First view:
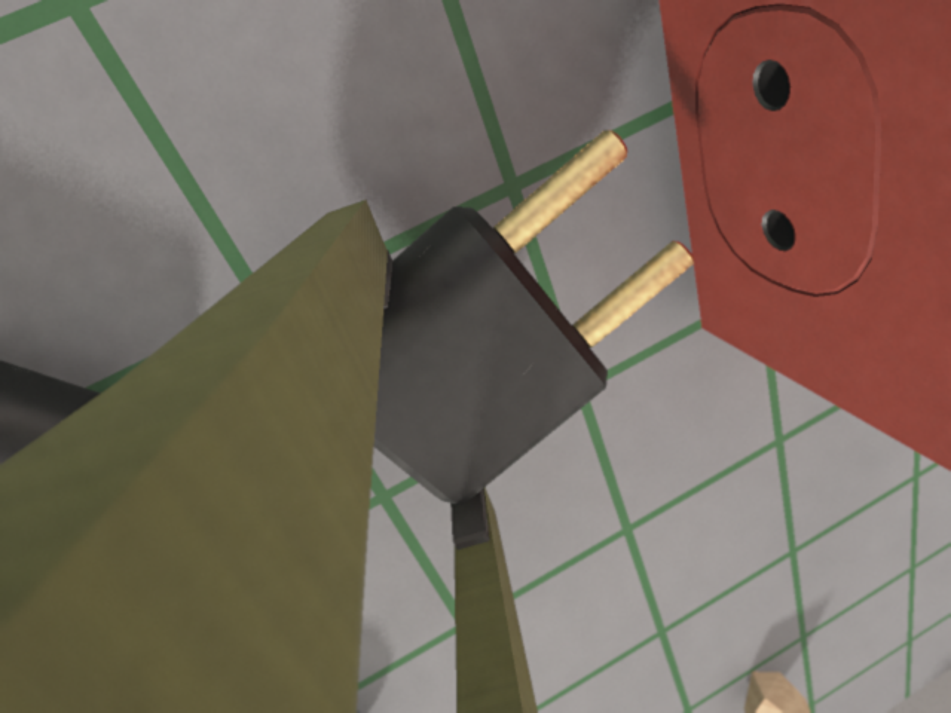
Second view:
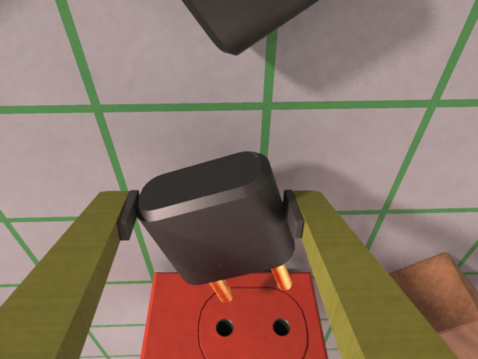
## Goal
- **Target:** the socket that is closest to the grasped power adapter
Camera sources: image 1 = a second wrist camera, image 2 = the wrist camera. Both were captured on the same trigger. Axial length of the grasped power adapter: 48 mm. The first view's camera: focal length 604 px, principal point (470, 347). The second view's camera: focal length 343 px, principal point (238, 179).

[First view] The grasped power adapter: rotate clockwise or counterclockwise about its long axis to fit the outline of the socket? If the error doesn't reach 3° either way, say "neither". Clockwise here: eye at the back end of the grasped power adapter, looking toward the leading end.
neither
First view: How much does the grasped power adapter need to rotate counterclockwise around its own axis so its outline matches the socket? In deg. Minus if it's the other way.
-1.4
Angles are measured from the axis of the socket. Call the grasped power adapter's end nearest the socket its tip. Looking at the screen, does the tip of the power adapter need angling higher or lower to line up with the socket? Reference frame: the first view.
Lower
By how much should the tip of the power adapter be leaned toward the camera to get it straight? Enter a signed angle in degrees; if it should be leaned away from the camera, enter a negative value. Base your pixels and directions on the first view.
-13.1°
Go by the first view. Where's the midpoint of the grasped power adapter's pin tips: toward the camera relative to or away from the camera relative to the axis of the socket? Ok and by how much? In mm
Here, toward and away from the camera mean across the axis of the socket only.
away, 4.8 mm
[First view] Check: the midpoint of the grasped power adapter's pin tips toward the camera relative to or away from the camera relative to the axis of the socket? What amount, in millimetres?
away, 4.8 mm
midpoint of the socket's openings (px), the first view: (774, 162)
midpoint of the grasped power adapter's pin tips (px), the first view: (653, 199)
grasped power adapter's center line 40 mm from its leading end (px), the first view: (425, 393)
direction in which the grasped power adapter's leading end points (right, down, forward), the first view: [0.76, -0.64, -0.10]
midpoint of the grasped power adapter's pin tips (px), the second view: (255, 291)
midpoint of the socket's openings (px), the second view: (253, 327)
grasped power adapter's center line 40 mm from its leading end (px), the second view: (211, 204)
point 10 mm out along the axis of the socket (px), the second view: (255, 314)
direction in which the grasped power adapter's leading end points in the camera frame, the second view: [0.30, 0.73, 0.62]
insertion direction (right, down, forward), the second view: [-0.05, 0.72, 0.70]
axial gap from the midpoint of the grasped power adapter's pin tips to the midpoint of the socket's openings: 14.5 mm
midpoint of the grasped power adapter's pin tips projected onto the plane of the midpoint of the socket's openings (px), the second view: (252, 311)
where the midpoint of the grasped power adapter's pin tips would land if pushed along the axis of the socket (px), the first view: (745, 157)
